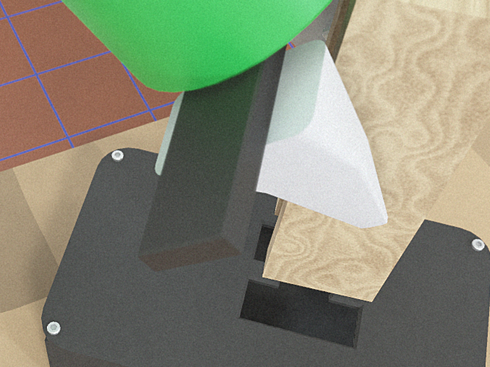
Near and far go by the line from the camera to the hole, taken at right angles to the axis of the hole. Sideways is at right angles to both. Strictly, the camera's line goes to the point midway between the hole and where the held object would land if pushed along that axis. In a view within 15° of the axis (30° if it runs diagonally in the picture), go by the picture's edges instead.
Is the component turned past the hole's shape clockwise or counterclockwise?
counterclockwise
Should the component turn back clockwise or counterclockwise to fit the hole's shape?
clockwise
